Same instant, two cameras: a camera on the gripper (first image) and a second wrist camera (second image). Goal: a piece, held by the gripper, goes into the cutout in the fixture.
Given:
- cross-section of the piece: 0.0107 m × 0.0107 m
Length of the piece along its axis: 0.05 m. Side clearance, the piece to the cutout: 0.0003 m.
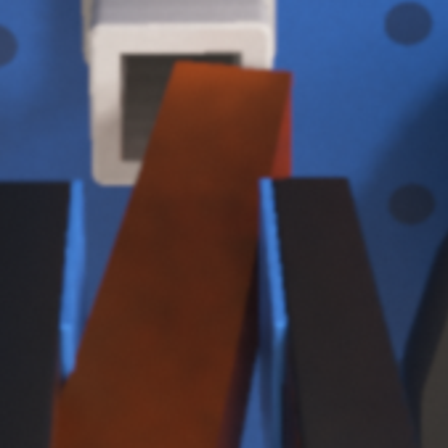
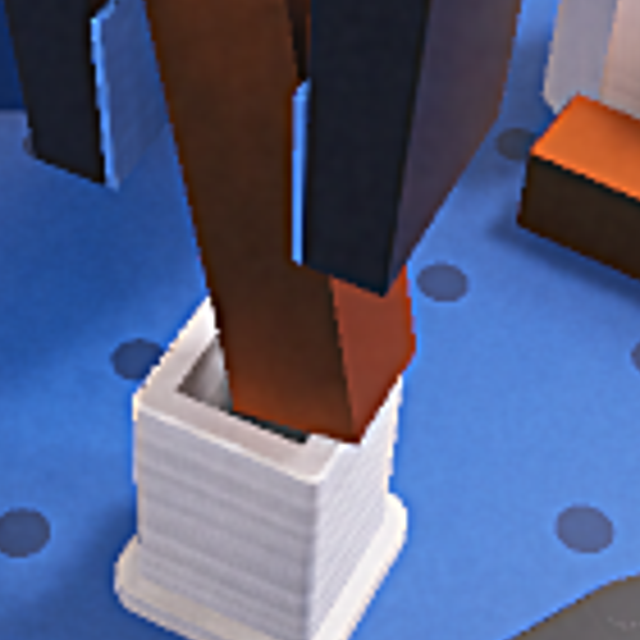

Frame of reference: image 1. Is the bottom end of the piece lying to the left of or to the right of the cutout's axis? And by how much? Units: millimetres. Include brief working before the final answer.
Tip at (234, 114), cutout at (181, 107)
Gap along the axis ≈ 1.1 mm
Pushed straight in, it lands at (234, 108)
Its miss has a component of 52.9 px to the right
Scale that way ≈ 10.75 px/mm
Offset = 52.9 / 10.75 = 4.9 mm
Answer: right, 4.9 mm
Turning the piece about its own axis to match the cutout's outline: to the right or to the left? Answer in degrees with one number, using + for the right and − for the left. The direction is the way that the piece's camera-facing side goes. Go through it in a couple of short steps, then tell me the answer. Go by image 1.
Across its tip, its midline runs from (182, 110) to (286, 119)
Matched to the cutout, that would run from (182, 110) to (286, 119)
So it's rolled about 0°
Answer: 0
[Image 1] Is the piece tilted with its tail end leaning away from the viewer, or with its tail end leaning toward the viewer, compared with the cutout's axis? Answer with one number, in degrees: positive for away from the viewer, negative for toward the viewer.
0
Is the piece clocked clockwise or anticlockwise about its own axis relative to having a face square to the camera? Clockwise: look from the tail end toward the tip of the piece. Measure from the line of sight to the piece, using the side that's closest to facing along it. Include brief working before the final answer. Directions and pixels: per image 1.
Across its tip, its midline runs from (182, 110) to (286, 119)
Square to the camera, that would run from (184, 100) to (285, 129)
So it's rolled about 13° anticlockwise
Answer: anticlockwise
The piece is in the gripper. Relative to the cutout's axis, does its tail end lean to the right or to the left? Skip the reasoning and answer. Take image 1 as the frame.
left
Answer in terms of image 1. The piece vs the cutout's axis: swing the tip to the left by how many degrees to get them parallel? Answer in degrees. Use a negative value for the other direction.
11
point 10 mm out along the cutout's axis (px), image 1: (182, 168)
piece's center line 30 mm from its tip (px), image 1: (178, 333)
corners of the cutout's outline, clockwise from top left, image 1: (118, 53), (242, 51), (242, 159), (121, 161)
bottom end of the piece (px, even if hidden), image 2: (326, 385)
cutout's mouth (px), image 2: (271, 369)
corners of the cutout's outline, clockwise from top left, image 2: (242, 297), (366, 348), (303, 446), (174, 391)
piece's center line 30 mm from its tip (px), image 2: (274, 78)
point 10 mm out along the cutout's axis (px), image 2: (275, 283)
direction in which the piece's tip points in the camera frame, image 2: [0.14, 0.71, 0.69]
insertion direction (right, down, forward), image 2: [-0.03, 0.67, 0.74]
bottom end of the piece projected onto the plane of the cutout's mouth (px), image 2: (326, 394)
